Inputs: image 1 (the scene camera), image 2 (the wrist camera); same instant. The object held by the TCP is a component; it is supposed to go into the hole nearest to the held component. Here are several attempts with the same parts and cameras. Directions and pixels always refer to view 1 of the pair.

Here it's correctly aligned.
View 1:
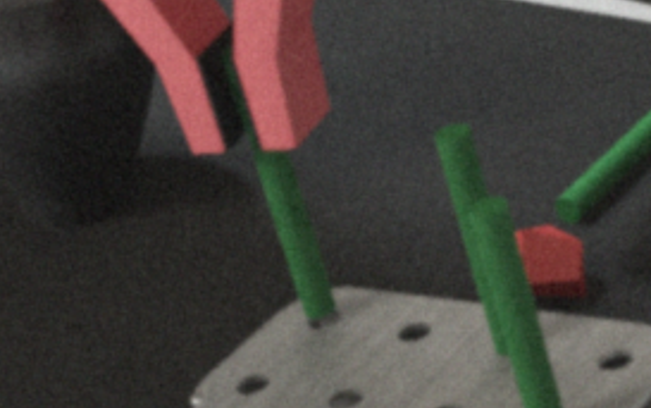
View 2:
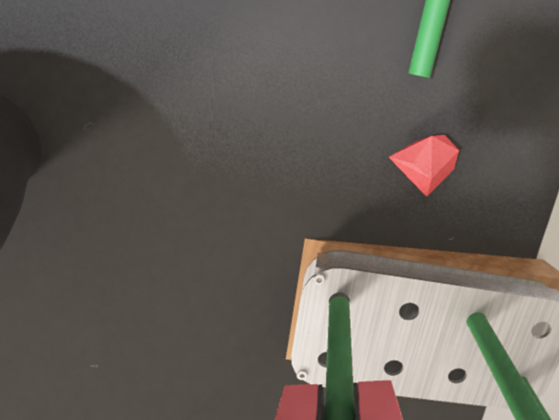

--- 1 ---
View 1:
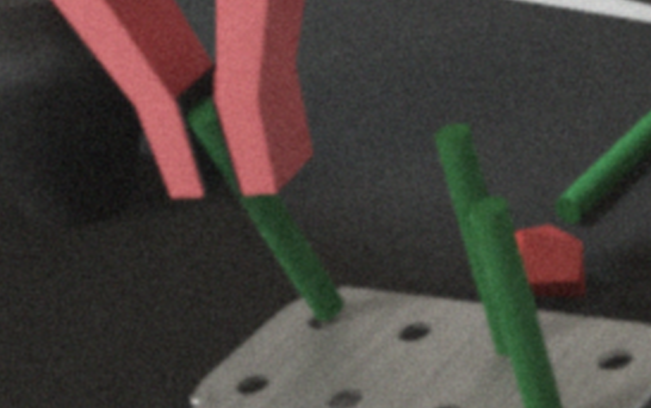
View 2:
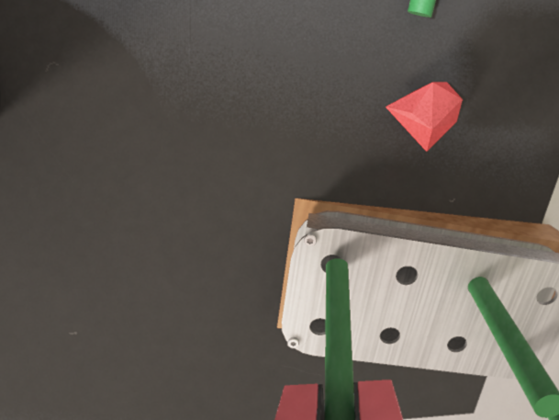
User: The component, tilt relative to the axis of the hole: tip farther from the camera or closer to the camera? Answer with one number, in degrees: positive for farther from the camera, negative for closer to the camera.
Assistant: 17

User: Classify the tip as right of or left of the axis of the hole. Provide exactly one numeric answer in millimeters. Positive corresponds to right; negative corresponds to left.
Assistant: 2.0

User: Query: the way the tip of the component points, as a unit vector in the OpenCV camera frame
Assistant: [0.33, 0.69, 0.65]
